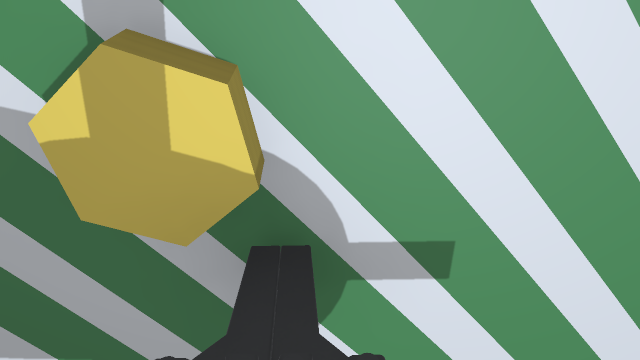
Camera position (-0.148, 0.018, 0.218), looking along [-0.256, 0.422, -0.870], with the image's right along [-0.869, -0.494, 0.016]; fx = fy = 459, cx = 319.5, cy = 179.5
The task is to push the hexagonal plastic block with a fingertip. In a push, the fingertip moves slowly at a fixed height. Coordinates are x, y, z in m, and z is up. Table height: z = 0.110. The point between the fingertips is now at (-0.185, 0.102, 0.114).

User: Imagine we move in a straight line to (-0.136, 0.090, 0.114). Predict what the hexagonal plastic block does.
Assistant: It slides, and turns clockwise by about 45° (seen from above).
